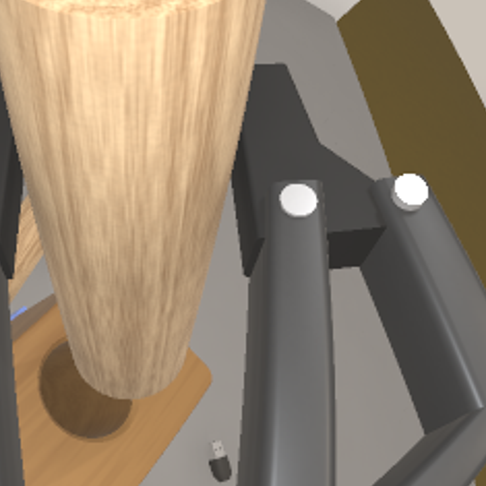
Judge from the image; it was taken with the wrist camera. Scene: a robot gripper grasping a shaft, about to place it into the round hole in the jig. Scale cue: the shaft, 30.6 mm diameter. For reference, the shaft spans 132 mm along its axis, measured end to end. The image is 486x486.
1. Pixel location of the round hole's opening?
(91, 386)

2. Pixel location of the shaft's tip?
(129, 346)

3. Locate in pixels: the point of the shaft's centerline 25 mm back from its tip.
(128, 315)

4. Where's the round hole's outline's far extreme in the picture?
(130, 370)

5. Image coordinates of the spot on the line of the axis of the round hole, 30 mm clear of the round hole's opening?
(152, 364)

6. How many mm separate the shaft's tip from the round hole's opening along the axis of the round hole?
21.8 mm

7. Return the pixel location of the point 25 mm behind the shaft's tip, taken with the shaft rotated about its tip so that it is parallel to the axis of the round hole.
(187, 319)

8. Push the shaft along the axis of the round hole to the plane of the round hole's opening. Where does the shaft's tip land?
(87, 364)

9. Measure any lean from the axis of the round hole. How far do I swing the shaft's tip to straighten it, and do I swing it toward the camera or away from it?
31.2°, toward the camera

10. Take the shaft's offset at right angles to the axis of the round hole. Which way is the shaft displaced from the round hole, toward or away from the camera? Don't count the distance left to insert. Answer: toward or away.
away

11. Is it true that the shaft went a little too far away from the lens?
Yes

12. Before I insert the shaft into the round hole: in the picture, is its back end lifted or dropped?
Lifted

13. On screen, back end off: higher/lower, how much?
Higher, 15.1°
